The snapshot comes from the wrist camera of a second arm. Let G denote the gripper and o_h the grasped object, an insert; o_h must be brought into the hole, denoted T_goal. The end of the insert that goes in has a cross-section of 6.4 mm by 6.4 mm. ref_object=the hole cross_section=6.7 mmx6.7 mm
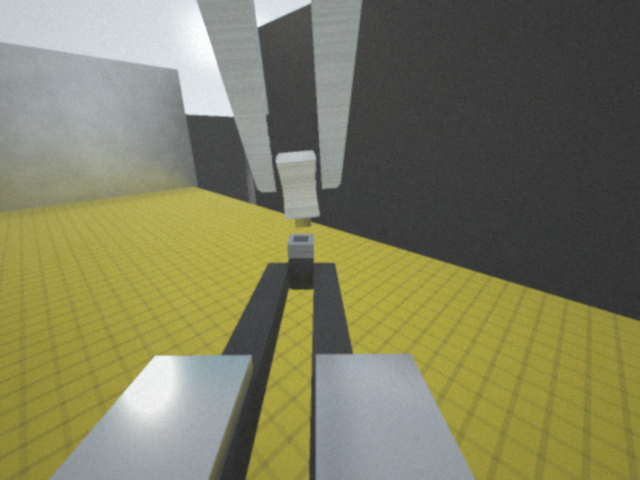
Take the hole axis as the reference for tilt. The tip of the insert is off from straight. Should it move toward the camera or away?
toward
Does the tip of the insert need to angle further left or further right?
Further left
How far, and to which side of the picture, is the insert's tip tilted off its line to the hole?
4° to the right
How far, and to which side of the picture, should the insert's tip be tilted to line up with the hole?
4° to the left
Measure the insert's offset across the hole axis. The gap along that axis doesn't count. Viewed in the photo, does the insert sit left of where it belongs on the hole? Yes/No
No
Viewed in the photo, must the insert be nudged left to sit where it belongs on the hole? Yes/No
Yes
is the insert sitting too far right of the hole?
yes
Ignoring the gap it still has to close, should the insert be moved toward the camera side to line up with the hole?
No
